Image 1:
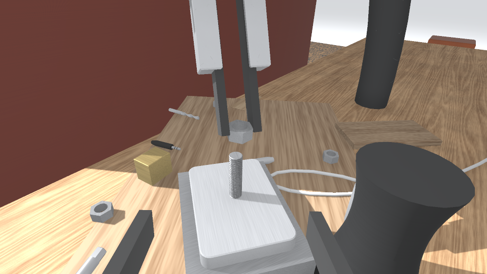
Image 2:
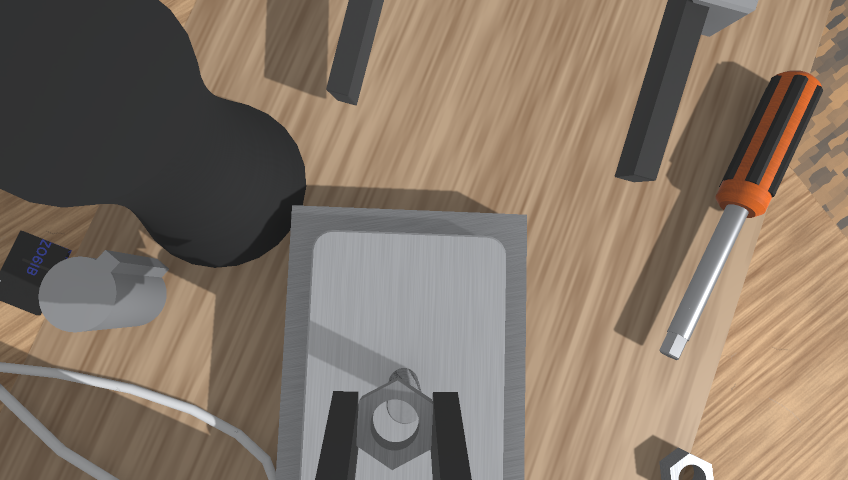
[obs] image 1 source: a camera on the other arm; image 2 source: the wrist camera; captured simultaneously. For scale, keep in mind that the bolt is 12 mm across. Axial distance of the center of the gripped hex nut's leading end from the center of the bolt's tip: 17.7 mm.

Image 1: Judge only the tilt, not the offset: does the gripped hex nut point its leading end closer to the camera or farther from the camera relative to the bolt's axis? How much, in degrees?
farther, 2.1°

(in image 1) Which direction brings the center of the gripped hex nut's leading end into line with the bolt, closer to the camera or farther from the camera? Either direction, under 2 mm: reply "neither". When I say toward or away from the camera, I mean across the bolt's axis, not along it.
neither

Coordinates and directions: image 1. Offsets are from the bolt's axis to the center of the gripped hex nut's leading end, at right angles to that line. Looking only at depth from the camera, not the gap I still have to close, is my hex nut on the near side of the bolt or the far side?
It's on the far side.

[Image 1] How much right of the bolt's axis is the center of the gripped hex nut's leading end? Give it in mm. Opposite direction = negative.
+2.6
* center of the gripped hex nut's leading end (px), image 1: (239, 136)
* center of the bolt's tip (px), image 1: (235, 155)
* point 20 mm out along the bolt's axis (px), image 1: (236, 135)
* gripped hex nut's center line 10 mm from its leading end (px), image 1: (239, 126)
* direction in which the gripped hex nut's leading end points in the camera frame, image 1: [-0.06, 0.84, 0.54]
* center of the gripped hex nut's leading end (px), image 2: (395, 418)
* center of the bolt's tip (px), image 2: (405, 405)
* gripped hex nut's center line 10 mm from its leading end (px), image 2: (394, 424)
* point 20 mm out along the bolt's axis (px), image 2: (406, 419)
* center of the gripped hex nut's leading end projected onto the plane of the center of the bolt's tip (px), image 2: (396, 405)
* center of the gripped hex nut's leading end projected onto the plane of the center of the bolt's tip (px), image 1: (238, 154)

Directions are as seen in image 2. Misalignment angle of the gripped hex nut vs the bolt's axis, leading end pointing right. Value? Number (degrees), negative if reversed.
+1.5
